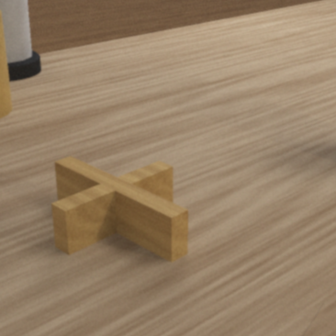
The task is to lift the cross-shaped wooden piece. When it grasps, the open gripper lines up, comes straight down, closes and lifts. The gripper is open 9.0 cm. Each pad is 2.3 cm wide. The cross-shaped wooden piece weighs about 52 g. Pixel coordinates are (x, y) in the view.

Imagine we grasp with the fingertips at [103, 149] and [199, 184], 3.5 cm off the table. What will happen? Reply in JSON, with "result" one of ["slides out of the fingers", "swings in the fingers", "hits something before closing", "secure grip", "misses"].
{"result": "misses"}
